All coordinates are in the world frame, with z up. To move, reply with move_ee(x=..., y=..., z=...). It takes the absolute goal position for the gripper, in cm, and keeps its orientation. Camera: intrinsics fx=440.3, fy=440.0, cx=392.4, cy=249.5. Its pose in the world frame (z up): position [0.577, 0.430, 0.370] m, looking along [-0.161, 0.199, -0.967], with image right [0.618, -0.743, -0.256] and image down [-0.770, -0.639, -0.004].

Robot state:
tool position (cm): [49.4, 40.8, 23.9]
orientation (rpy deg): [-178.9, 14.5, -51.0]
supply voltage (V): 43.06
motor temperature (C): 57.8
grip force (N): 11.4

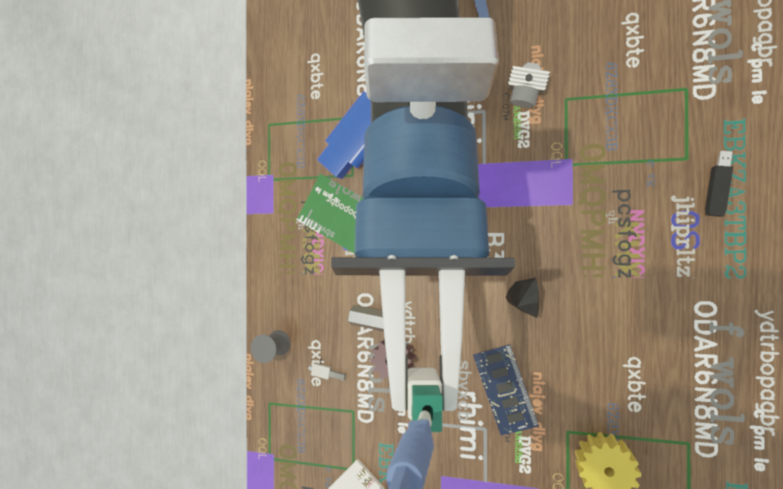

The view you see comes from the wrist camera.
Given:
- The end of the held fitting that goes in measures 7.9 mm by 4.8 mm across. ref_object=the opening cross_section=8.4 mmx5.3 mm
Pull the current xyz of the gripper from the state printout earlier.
[49.4, 40.8, 23.9]
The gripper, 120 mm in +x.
move_ee(x=61.4, y=40.8, z=23.9)
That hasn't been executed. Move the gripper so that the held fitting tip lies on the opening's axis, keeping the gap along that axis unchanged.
move_ee(x=49.6, y=40.8, z=23.9)
